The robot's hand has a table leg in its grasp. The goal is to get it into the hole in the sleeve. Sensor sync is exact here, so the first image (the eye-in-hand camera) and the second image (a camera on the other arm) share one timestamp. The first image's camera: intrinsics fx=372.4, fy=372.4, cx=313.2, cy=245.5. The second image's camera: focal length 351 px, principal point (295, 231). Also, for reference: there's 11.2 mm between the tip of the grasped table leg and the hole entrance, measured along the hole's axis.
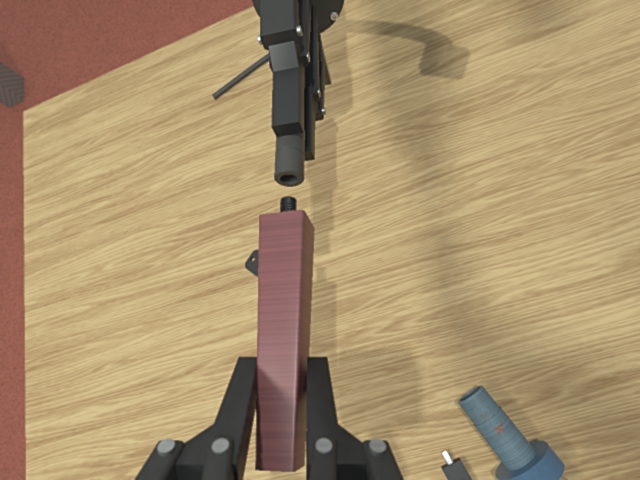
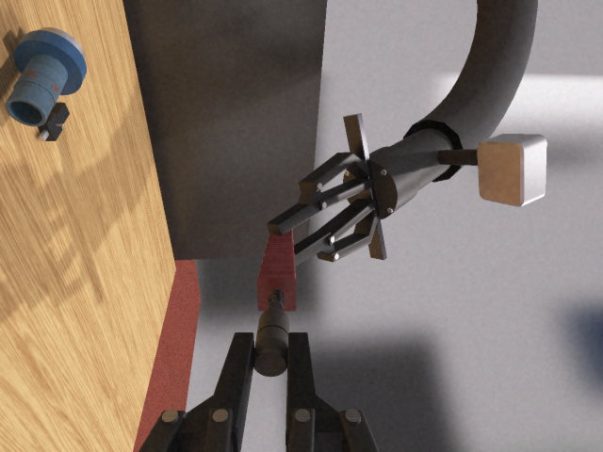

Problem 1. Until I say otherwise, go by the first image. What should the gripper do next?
It's lined up and straight, so push it straight in.
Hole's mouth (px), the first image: (289, 179)
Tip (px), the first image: (288, 199)
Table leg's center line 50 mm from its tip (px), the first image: (285, 305)
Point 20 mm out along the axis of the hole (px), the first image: (288, 216)
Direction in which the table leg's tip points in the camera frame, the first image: [0.00, -0.93, 0.38]
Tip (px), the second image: (275, 307)
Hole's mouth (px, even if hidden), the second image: (274, 320)
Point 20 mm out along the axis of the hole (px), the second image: (276, 297)
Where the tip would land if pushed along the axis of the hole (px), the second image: (274, 320)
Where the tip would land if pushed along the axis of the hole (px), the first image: (289, 179)
